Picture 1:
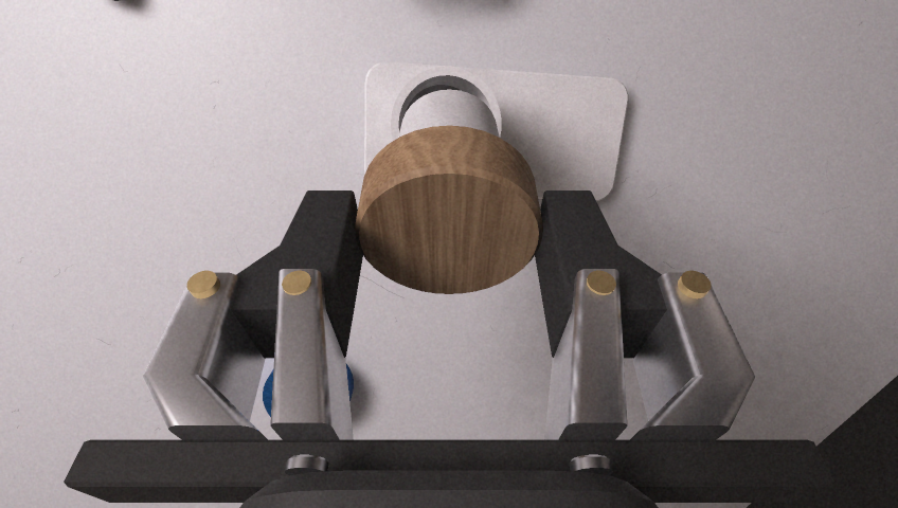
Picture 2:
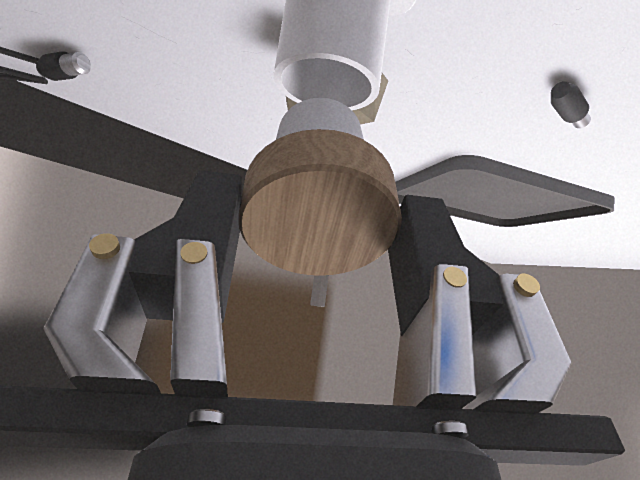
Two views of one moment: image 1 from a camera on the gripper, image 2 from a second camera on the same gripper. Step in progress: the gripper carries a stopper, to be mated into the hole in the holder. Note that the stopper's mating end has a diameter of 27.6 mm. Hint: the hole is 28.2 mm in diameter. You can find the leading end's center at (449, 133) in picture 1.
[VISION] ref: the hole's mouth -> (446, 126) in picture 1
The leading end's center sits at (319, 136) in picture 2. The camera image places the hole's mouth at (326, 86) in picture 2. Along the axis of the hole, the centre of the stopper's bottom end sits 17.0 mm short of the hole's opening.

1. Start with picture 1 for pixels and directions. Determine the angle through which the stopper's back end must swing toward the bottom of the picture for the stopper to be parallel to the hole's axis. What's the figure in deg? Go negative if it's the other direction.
-33
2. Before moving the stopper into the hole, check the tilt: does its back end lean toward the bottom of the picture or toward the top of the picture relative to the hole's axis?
down
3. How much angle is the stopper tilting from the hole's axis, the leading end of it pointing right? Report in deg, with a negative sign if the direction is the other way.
+3
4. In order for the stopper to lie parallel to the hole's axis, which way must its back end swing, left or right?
right
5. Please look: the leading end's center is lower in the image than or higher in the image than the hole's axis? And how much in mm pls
lower, 1.6 mm
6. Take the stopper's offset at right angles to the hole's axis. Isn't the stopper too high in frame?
No
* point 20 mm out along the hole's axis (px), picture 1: (450, 127)
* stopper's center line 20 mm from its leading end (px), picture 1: (449, 184)
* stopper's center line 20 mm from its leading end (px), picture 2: (319, 180)
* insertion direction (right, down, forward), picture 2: [0.14, -0.98, 0.14]
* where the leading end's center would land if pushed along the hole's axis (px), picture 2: (327, 83)
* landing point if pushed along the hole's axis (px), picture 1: (445, 131)
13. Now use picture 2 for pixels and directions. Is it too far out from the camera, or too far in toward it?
Too far in toward the camera, 1.6 mm.
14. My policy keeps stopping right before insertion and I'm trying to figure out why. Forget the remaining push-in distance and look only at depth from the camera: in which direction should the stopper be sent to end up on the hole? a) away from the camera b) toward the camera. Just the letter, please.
a
